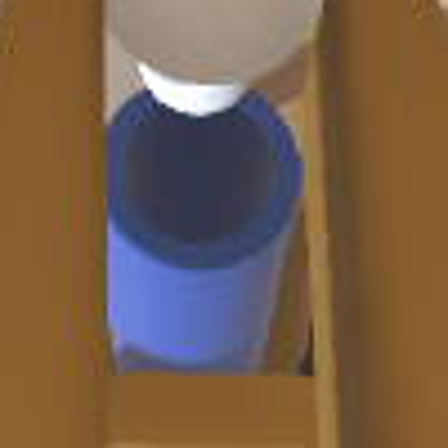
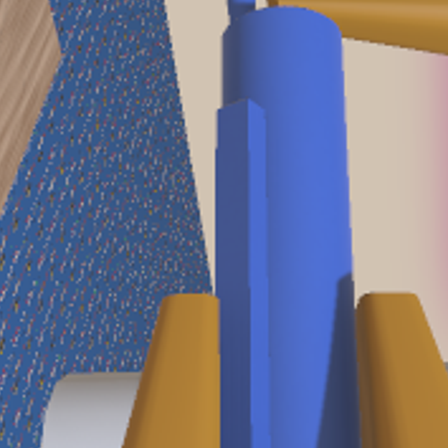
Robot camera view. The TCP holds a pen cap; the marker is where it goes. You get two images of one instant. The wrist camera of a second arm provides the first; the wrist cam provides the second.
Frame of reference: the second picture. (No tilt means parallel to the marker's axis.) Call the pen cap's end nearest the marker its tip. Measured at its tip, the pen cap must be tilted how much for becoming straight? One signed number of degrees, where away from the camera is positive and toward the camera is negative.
+1.7°
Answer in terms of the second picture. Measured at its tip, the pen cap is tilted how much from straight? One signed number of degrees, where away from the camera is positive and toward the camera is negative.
-1.7°
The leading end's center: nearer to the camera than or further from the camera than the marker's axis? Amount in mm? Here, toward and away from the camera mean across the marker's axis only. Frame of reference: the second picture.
0 mm
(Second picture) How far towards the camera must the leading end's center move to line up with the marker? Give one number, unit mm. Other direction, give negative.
0
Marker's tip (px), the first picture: (192, 101)
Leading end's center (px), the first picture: (198, 168)
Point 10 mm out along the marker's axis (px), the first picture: (184, 157)
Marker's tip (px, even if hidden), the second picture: (241, 32)
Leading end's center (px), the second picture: (281, 39)
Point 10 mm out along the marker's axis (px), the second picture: (243, 124)
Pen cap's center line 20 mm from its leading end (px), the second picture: (285, 232)
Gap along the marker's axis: 1 mm
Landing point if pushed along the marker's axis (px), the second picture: (281, 34)
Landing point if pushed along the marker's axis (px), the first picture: (198, 165)
